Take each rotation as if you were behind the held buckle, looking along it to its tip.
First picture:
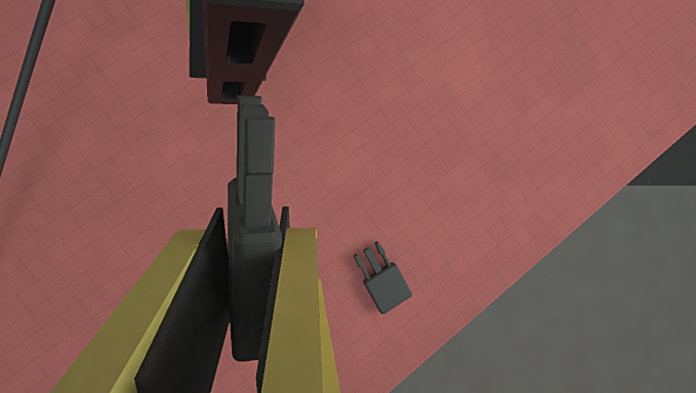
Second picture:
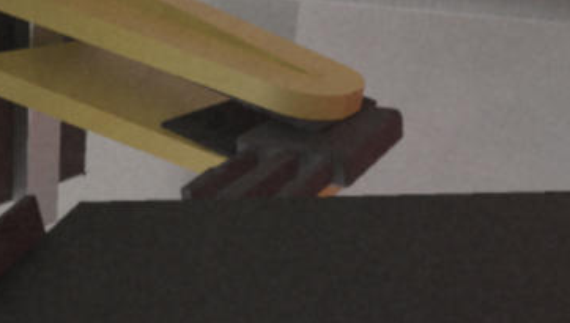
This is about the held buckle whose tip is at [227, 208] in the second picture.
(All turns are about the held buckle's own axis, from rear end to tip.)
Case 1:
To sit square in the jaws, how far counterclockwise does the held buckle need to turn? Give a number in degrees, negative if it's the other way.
14
